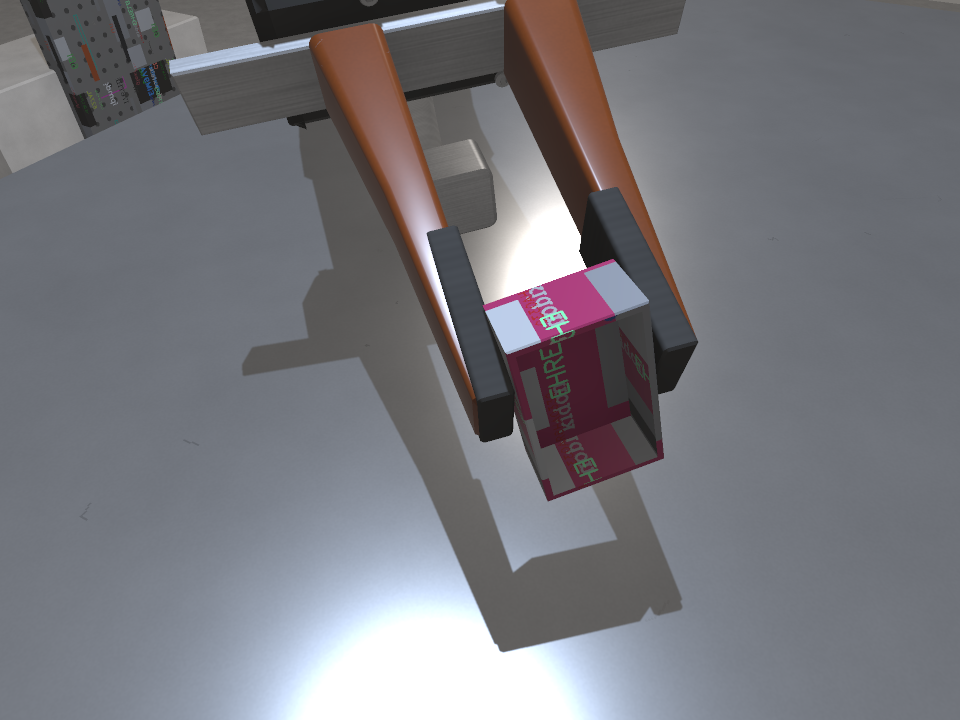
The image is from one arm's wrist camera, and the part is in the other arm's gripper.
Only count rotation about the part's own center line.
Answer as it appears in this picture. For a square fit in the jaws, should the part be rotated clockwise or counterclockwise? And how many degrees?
6° clockwise
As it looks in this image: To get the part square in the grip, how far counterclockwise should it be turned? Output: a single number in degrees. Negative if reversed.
-6
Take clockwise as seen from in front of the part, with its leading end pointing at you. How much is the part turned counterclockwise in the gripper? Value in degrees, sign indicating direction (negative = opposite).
6
